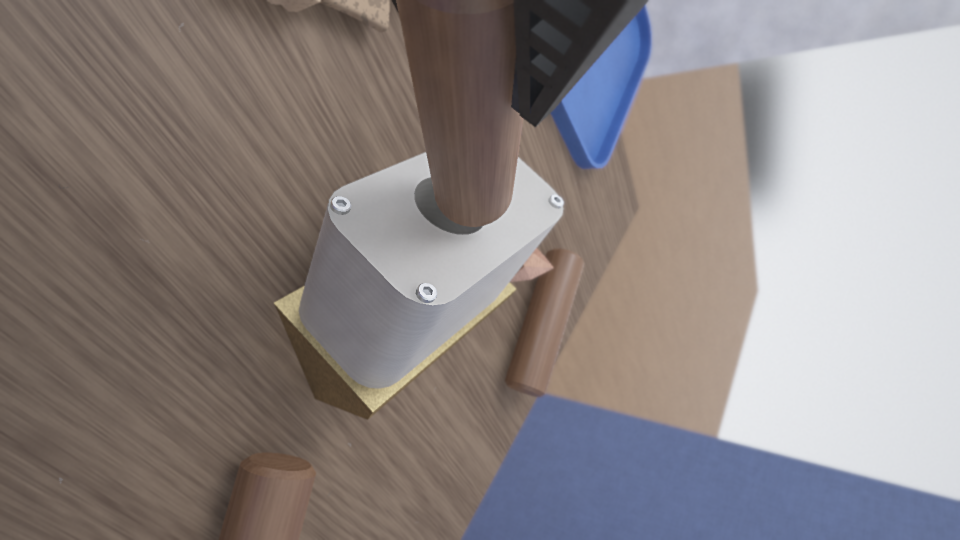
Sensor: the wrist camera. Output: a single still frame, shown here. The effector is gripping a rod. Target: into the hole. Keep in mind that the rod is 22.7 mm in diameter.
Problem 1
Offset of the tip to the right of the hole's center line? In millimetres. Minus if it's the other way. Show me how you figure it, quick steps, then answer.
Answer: Tip at (473, 193), hole at (451, 204)
Gap along the axis ≈ 7.0 mm
Pushed straight in, it lands at (464, 209)
Its miss has a component of 14.0 px right
Scale that way ≈ 3.34 px/mm
Offset = 14.0 / 3.34 = 4.2 mm
Final answer: 4.2
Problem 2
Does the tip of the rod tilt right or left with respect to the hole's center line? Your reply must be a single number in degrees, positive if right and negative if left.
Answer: 14
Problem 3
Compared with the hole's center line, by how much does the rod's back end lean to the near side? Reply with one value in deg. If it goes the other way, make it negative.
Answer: 29
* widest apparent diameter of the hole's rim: 78 px
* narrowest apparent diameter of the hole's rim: 50 px
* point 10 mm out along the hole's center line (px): (463, 181)
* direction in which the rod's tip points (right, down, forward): [0.00, 0.30, 0.95]
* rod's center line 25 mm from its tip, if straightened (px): (512, 126)
